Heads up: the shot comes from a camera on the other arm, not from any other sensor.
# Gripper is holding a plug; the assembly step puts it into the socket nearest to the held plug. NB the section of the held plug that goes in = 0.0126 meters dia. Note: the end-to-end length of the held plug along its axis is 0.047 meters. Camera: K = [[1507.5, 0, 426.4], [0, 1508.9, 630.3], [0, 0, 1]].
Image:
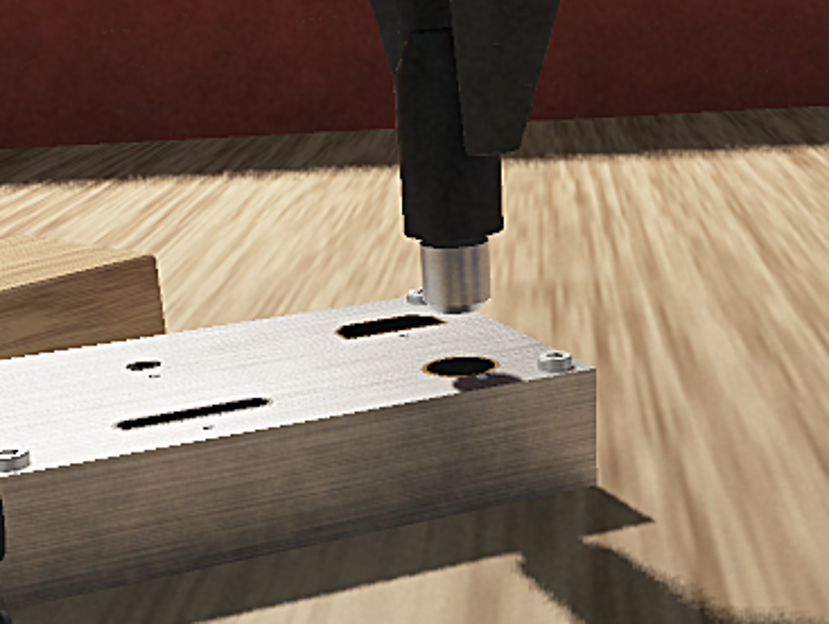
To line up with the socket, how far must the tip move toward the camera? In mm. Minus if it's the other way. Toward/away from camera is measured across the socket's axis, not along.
0.0
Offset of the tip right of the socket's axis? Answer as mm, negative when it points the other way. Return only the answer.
0.0
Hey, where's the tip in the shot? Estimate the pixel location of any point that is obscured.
[457, 308]
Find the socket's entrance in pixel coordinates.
[460, 366]
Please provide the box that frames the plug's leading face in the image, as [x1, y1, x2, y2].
[433, 302, 481, 314]
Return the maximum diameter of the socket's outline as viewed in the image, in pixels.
69 px
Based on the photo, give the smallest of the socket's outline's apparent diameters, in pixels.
19 px
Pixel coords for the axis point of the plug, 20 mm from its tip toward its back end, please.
[451, 196]
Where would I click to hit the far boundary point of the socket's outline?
[460, 357]
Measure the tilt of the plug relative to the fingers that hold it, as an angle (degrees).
0 degrees
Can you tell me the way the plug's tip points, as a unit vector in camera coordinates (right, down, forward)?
[0.06, 0.90, 0.43]
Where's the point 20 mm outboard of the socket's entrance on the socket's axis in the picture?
[455, 258]
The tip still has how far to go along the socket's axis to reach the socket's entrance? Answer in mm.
10.9 mm
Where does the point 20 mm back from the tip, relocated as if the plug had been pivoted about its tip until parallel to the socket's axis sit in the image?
[451, 196]
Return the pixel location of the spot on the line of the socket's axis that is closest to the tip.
[457, 308]
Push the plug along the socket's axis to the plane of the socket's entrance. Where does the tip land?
[460, 366]
